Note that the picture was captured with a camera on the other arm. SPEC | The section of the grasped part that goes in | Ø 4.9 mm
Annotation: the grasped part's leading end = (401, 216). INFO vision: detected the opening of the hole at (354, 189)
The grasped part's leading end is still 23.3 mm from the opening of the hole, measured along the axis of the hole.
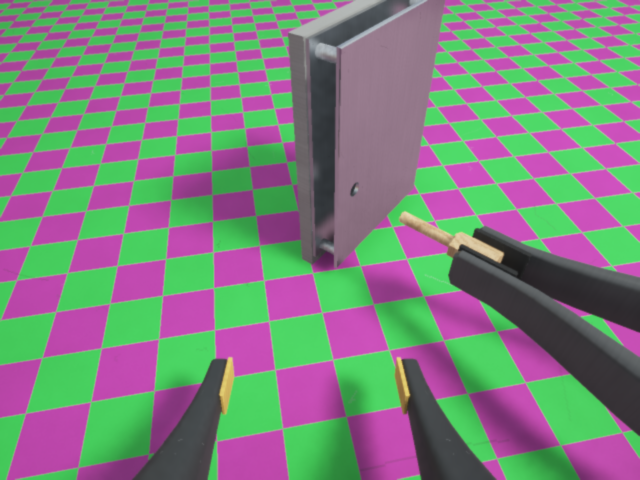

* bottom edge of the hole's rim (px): (351, 196)
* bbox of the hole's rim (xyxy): [350, 182, 358, 196]
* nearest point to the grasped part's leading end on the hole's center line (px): (402, 210)
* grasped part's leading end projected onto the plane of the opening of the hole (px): (355, 195)

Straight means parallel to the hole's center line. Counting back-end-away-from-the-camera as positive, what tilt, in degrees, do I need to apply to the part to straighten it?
3.5 degrees

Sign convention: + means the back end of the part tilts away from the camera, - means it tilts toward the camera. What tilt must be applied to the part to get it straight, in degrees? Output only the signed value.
+3.5

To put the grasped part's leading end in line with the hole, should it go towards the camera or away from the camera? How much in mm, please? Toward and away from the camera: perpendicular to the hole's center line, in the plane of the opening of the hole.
3.0 mm towards

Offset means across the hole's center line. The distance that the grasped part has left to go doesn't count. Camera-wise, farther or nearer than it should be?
Farther
